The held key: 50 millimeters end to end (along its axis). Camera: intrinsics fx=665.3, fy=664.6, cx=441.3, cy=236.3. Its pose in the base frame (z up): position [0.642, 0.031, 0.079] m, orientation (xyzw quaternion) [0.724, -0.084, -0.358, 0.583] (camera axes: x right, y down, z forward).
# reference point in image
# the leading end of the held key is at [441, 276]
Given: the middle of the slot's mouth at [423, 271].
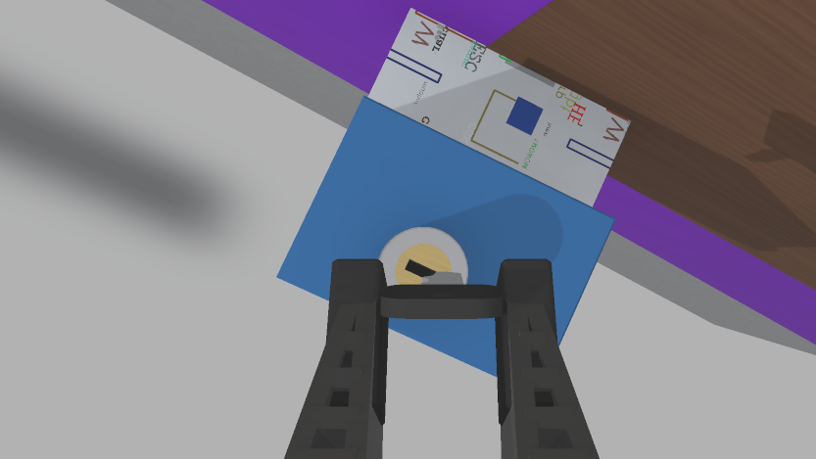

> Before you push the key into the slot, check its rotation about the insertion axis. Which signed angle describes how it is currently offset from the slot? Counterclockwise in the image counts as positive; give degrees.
+25.3°
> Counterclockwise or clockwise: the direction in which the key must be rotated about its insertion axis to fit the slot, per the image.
clockwise
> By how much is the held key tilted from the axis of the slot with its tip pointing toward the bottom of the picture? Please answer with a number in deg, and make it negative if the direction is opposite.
-3.5
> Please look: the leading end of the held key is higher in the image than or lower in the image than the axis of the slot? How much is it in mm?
0.5 mm lower
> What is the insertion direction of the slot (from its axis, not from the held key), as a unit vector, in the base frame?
[-0.69, -0.72, 0.00]
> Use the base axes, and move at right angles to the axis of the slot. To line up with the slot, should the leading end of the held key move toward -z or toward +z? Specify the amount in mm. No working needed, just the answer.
0.8 mm +z
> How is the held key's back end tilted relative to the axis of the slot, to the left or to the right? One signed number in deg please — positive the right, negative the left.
-6.6
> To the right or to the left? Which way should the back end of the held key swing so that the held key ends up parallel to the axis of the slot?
right
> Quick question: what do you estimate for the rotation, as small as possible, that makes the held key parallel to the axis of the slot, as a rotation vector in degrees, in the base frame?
[-4, 4, -4]
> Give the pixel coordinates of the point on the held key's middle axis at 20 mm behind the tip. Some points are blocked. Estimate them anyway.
[441, 286]
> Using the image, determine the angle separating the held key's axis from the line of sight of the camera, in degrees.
6.0
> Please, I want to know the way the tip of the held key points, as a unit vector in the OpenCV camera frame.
[0.00, -0.05, 1.00]
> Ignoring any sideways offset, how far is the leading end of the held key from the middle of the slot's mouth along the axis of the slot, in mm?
Hard to tell when looking along the axis: probably 3 to 21 mm. A side view would help.
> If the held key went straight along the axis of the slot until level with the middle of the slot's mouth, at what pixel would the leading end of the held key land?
[434, 273]
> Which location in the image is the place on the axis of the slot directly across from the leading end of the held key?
[429, 274]
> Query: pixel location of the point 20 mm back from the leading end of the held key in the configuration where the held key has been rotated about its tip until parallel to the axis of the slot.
[452, 280]
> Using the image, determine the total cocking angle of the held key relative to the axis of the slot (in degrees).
7.5
